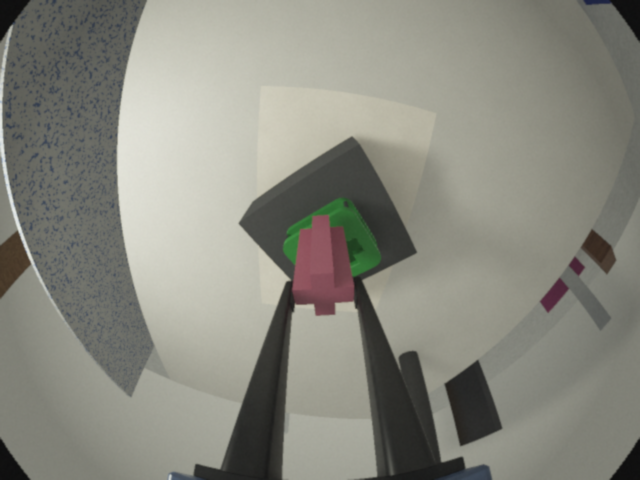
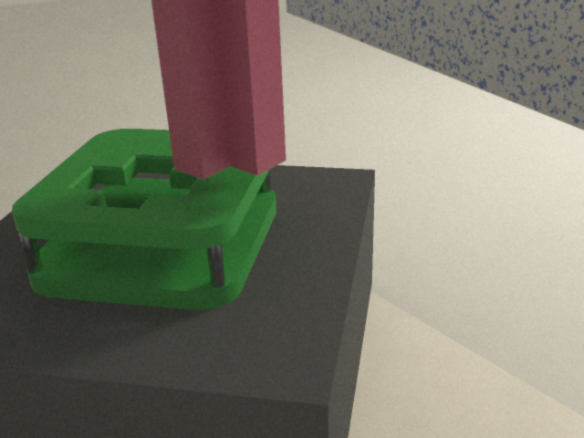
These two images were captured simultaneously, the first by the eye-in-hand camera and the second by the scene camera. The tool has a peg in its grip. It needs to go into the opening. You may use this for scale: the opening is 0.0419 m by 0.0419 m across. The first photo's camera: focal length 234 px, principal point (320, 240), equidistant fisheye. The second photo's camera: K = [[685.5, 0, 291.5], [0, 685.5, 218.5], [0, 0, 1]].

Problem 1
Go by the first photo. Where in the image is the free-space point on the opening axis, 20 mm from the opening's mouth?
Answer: (342, 266)
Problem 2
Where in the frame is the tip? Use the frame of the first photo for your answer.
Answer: (322, 234)
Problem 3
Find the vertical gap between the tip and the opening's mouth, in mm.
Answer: 11.3 mm
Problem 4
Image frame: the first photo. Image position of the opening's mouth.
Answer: (341, 253)
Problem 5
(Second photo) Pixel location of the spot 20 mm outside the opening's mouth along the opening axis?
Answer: (128, 126)
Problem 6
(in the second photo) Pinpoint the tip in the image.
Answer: (230, 154)
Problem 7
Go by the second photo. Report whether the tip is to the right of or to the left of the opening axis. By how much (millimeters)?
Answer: Right, 33.1 mm
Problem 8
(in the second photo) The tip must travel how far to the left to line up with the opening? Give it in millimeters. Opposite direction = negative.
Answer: 33.1
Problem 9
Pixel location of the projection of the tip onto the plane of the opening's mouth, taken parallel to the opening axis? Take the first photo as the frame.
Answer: (322, 228)
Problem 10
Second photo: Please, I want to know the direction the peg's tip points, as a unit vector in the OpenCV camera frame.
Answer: [0.04, 0.87, 0.49]
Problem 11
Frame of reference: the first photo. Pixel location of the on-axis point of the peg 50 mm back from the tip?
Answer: (323, 269)
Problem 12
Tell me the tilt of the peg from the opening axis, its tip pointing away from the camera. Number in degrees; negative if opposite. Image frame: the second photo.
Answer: 1
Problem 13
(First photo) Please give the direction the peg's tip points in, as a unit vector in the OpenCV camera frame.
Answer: [-0.01, -0.53, 0.85]
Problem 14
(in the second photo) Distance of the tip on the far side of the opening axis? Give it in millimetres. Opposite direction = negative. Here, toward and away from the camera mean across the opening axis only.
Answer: -12.6
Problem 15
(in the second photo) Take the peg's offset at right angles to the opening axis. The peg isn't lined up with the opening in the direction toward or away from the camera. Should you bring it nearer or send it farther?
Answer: Farther
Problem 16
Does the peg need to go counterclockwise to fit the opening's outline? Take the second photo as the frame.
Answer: Yes
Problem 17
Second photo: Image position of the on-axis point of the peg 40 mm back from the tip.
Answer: (219, 36)
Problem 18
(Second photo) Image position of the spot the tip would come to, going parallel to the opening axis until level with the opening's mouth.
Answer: (232, 183)
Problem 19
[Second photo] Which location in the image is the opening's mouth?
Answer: (136, 179)
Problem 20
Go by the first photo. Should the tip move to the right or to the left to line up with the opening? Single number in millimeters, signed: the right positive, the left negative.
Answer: 17.6
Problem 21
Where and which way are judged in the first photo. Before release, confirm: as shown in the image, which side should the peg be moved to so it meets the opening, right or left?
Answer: Right
